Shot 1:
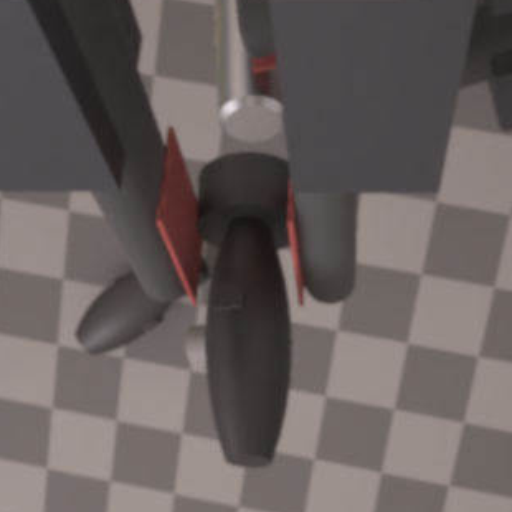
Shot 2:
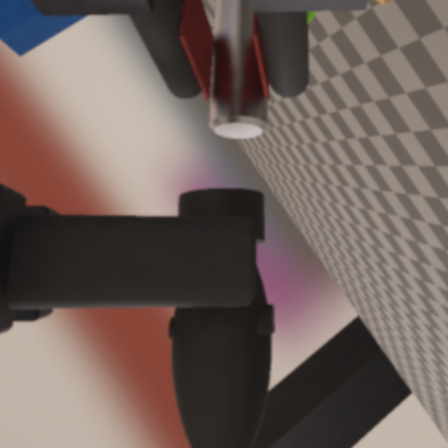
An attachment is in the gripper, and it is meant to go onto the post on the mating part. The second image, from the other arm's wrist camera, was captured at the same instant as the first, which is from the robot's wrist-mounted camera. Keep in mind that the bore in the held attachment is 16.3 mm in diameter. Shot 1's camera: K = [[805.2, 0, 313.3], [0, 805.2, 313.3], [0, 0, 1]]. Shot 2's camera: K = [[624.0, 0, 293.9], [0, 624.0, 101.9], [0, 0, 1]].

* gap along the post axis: 16.6 mm
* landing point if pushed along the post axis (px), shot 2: (224, 131)
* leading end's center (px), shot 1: (250, 179)
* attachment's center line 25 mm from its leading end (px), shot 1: (249, 292)
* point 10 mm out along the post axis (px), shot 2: (237, 168)
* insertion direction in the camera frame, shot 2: [0.00, -0.93, 0.36]
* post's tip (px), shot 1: (253, 124)
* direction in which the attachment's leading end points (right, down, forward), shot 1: [-0.02, -0.93, 0.37]
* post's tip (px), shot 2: (238, 131)
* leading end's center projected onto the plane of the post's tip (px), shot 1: (247, 114)
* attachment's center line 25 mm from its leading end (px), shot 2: (221, 301)

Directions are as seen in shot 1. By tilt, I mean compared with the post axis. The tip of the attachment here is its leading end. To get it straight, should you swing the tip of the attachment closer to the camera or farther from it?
farther

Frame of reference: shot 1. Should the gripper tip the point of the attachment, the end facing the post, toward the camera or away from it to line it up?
Away from it
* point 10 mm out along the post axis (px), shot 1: (255, 162)
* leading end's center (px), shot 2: (221, 195)
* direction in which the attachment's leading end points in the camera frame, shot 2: [-0.04, -0.95, 0.30]

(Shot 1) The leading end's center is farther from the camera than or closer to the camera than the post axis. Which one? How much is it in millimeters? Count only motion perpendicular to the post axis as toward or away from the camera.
3.4 mm closer

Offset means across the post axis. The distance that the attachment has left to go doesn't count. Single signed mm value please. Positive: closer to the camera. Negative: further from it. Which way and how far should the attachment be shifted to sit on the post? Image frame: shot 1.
-3.4
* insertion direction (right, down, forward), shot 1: [-0.07, -0.91, 0.42]
